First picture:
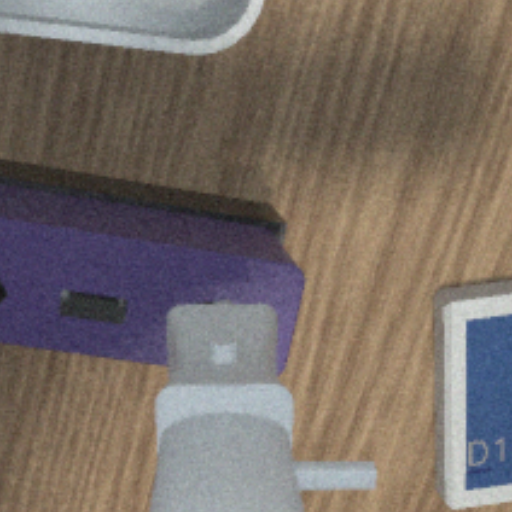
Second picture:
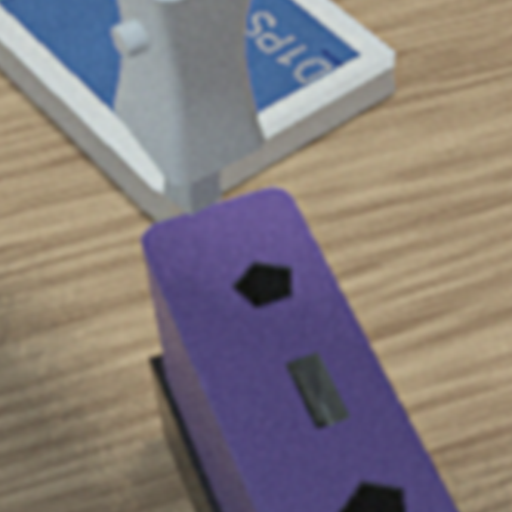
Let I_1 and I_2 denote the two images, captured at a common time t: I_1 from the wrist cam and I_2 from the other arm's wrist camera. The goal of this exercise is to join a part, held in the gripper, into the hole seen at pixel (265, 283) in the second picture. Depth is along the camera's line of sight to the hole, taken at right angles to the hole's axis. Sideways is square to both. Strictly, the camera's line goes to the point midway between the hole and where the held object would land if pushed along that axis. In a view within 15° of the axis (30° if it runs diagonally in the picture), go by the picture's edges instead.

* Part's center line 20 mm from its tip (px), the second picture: (187,95)
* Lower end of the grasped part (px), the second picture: (194,193)
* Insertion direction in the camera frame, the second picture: [-0.01, 0.71, 0.71]
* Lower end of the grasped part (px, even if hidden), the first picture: (221,318)
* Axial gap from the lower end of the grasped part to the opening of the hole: 23.3 mm
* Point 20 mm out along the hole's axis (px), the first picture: (213,358)
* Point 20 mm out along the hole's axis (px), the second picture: (253,188)

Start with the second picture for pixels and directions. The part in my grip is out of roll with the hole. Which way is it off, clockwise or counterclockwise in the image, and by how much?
Counterclockwise, by 12°.

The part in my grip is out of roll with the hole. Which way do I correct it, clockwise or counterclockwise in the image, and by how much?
Clockwise, by 12°.

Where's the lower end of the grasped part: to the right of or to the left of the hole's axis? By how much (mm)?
Left, 7.9 mm

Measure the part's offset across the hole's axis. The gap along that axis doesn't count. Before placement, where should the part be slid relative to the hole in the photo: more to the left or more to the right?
It should be slid more to the right.
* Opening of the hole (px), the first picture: (201,323)

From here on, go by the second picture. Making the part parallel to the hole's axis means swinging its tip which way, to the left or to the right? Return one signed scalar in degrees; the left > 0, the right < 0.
-3

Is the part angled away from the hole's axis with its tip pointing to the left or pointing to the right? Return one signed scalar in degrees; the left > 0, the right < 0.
3
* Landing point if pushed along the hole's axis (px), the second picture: (211,305)

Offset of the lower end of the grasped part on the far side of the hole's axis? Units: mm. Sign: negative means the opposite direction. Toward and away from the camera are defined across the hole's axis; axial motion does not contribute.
-2.5

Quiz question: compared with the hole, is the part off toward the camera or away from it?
Toward it

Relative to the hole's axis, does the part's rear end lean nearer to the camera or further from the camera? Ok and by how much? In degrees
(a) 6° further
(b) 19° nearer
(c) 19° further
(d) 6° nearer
d

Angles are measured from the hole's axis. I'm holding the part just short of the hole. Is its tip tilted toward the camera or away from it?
Away from the camera.
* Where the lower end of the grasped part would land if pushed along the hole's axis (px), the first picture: (205,281)

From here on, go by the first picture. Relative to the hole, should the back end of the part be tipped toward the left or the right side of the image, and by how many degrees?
Toward the right side, 7 degrees

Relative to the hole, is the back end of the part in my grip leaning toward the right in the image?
No

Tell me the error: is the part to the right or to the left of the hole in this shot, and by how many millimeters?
To the right, 3.7 millimeters

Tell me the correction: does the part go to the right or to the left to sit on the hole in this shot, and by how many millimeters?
To the left, 3.7 millimeters
